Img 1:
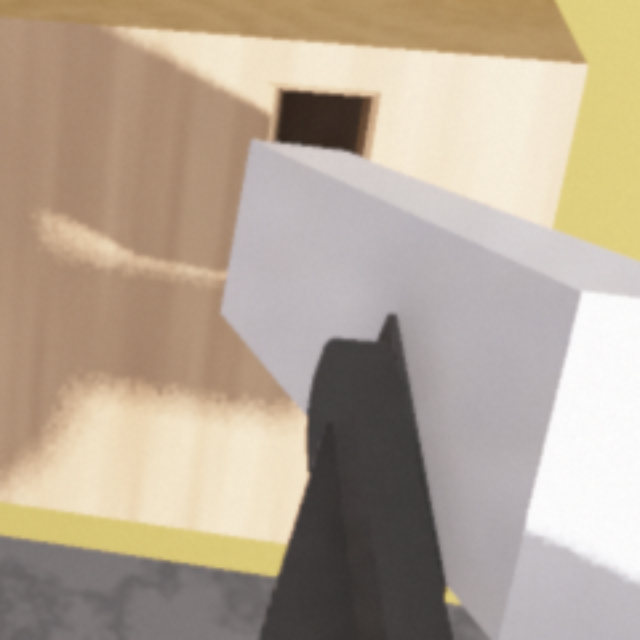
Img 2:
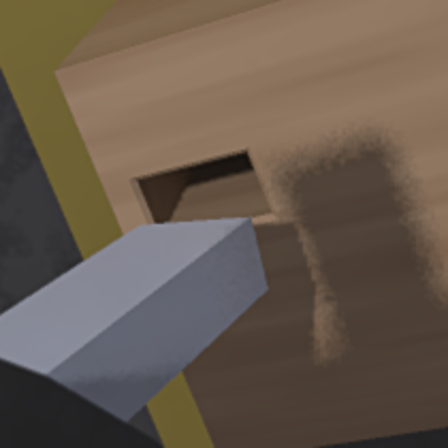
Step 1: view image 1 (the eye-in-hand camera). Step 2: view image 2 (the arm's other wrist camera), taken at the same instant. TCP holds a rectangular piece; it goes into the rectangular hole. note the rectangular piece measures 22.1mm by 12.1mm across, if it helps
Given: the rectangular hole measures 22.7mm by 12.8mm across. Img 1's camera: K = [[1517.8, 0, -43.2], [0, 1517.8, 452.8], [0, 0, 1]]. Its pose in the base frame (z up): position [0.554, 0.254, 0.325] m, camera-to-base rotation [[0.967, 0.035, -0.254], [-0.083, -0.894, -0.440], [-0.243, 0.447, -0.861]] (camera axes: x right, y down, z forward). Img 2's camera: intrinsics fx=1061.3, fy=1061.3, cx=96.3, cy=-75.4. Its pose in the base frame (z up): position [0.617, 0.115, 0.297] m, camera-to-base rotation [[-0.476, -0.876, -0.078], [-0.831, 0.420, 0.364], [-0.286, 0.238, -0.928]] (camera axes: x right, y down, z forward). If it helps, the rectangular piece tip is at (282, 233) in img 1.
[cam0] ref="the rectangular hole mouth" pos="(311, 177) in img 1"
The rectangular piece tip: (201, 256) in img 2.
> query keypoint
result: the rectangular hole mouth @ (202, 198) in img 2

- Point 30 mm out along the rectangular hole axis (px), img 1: (300, 250)
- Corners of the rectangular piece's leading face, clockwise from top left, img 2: (139, 225), (251, 216), (268, 289), (155, 292)
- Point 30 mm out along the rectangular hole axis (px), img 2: (166, 288)
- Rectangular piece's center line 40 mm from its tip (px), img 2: (72, 355)
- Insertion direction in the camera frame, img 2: [0.29, -0.24, 0.93]
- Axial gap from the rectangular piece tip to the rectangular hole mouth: 0.0171 m
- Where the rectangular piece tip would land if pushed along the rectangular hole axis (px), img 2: (219, 207)
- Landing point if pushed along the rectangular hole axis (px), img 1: (290, 193)
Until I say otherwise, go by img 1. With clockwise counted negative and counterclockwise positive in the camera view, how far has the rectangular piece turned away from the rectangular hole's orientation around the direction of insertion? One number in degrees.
-4°
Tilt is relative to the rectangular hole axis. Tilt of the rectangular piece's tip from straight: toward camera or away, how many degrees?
Away, 12°
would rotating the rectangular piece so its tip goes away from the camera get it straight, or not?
no
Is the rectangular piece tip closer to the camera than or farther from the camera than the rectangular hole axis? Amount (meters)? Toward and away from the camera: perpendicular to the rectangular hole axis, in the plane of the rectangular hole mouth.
Farther, 0.0026 m
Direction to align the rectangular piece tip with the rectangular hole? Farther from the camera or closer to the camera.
Closer
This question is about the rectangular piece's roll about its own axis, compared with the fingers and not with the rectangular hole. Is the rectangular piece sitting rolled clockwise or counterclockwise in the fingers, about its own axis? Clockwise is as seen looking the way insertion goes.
Clockwise
